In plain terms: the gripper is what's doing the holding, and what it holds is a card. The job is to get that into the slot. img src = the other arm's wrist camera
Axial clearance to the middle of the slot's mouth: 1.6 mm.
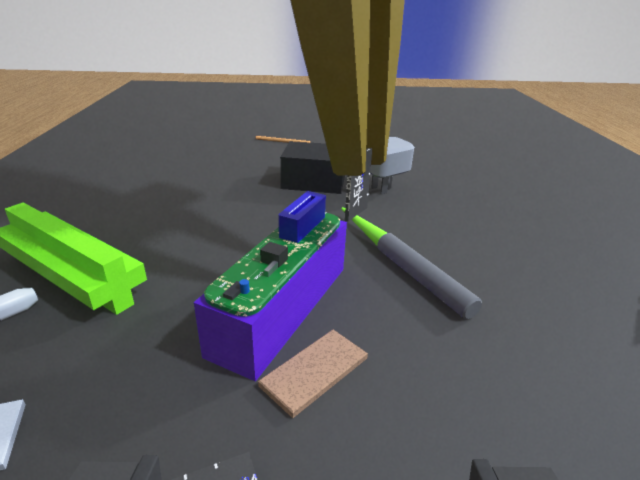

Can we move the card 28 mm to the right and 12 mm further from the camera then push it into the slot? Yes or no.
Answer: No. That move goes the wrong way. Tilt the card's rear end 8 degrees nearer to the camera, pivoting on its lower end. Turn it 3 degrees anticlockwise, as seen from its rear end. Shift the card 28 mm to the left and 12 mm further from the camera. Then slide it straight in.
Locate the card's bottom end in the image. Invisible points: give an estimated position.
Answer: (356, 214)
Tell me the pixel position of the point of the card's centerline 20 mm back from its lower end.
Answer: (359, 176)
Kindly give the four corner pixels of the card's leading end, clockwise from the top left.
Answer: (344, 221), (363, 207), (367, 208), (348, 221)
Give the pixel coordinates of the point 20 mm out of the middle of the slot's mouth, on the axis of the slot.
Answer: (303, 169)
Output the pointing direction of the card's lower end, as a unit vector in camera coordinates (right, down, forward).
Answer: [-0.03, 0.91, 0.41]
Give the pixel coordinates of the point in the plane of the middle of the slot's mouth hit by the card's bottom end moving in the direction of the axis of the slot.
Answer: (356, 217)
